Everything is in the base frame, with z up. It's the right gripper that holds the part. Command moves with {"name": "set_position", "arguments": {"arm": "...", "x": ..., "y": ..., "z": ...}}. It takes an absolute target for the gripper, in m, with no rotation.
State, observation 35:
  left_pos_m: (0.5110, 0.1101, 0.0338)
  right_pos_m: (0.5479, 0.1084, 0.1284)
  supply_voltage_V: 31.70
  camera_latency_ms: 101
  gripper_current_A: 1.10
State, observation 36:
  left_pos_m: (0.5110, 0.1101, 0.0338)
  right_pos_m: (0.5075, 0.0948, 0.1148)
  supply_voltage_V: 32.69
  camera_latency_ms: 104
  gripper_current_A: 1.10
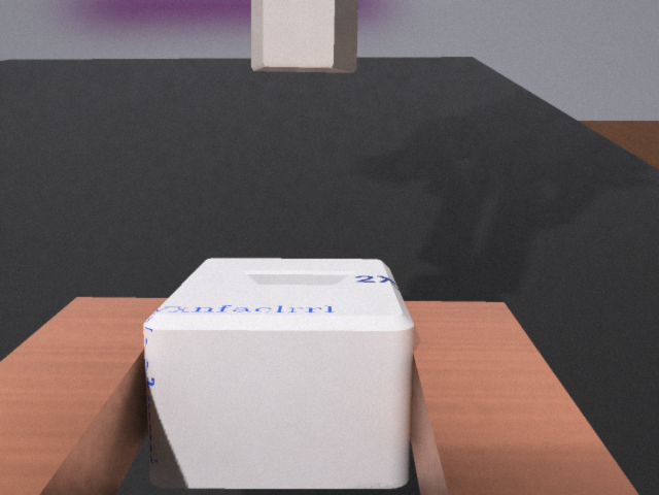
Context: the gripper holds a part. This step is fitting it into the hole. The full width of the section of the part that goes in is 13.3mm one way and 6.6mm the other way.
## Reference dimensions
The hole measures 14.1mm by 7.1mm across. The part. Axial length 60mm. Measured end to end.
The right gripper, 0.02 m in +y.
{"name": "set_position", "arguments": {"arm": "right", "x": 0.5075, "y": 0.1148, "z": 0.1148}}
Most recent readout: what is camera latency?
104 ms
